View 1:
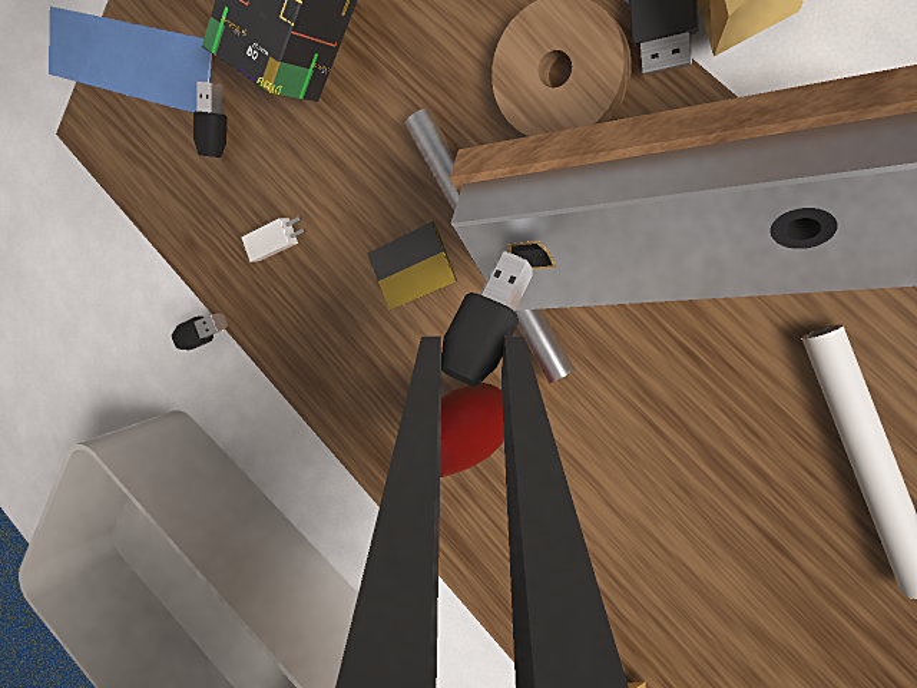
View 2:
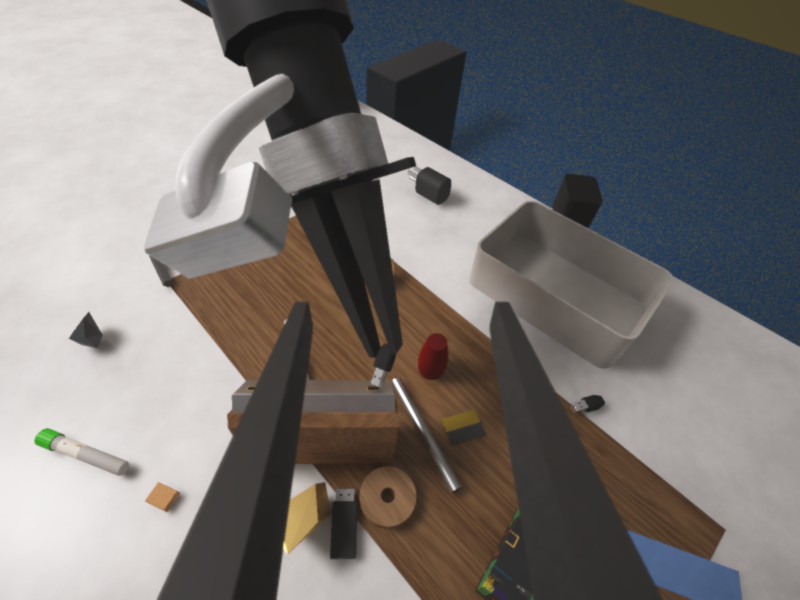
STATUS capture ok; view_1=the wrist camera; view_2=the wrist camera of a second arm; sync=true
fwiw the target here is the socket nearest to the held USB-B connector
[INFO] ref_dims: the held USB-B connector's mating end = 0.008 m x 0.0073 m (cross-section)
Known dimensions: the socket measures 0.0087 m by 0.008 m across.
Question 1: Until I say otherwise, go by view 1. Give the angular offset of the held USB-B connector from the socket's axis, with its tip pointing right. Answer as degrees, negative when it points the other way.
13
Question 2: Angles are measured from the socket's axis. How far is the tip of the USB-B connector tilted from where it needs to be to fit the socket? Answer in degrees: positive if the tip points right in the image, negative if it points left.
+13°
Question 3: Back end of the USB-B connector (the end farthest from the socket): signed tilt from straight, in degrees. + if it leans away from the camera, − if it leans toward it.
16°
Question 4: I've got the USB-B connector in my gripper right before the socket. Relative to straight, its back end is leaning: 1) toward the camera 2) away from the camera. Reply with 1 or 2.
2
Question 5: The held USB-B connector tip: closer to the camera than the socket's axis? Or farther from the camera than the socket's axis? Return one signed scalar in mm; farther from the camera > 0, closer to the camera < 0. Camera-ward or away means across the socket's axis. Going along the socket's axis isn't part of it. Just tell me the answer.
-0.7
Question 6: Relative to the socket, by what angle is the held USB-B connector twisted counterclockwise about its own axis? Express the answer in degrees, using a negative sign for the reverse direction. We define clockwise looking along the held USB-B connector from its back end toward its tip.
-23
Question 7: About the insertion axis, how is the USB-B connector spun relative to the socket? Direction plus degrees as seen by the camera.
CW 23°
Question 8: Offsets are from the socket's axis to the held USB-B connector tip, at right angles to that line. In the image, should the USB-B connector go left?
No
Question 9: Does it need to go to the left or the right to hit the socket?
right
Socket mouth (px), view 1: [529, 256]
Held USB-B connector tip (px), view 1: [516, 261]
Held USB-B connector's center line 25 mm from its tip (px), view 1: [467, 358]
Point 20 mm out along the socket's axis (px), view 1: [513, 328]
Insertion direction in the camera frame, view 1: [0.23, -0.84, 0.50]
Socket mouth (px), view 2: [373, 388]
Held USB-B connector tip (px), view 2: [376, 385]
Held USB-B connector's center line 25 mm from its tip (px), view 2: [387, 351]
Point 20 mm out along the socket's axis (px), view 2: [373, 360]
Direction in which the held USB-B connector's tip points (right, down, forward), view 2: [-0.33, 0.94, -0.04]
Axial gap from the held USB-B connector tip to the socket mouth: 3.0 mm
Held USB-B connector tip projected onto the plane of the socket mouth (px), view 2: [376, 389]
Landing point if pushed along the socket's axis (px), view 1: [518, 251]
